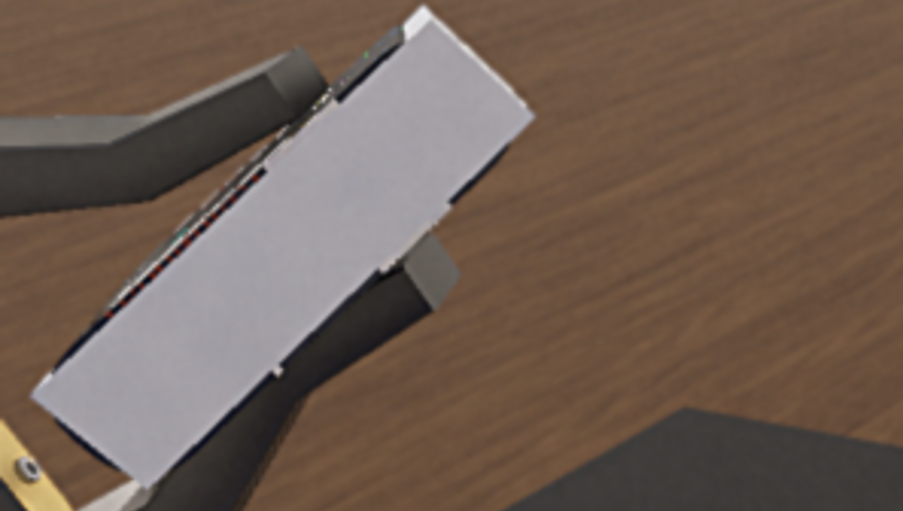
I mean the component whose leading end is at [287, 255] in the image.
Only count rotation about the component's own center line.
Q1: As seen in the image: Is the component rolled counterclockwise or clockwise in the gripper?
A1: counterclockwise
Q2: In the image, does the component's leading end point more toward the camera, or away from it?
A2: toward
